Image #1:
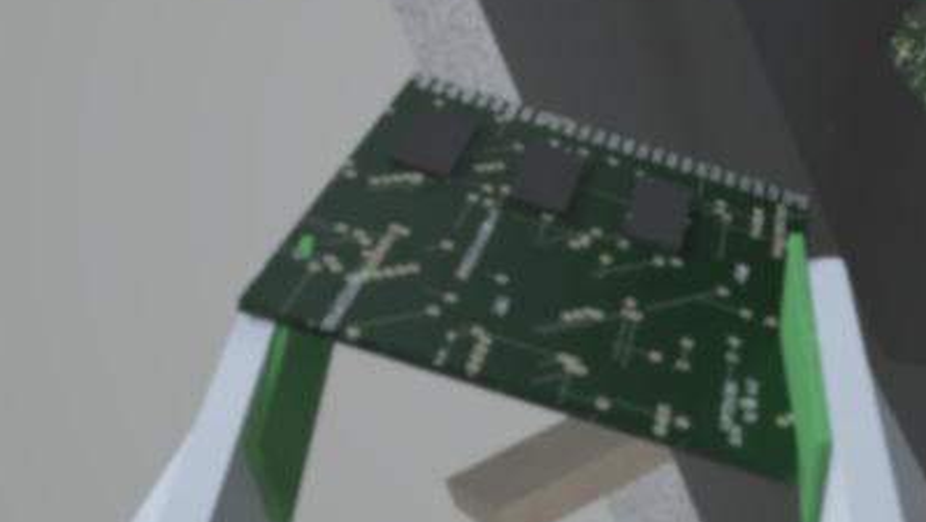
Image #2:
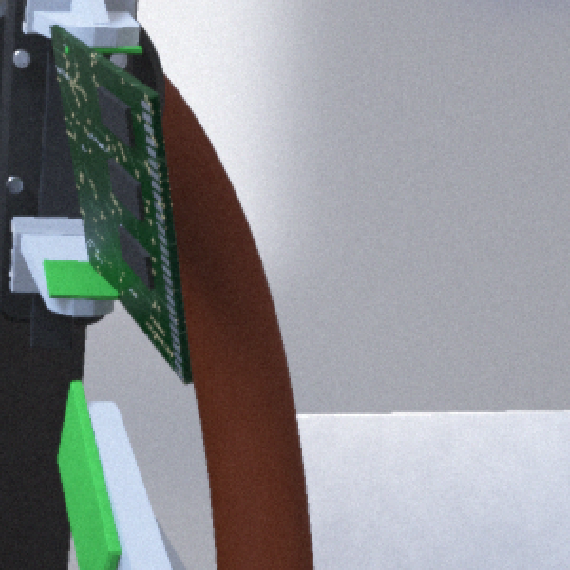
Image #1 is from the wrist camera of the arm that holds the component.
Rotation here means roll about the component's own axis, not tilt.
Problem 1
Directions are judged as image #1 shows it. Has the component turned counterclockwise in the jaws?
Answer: No
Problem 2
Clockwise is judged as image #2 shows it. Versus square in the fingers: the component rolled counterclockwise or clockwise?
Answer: Counterclockwise
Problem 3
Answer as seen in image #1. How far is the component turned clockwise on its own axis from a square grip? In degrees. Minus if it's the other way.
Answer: +16.0
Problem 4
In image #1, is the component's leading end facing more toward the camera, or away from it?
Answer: Away
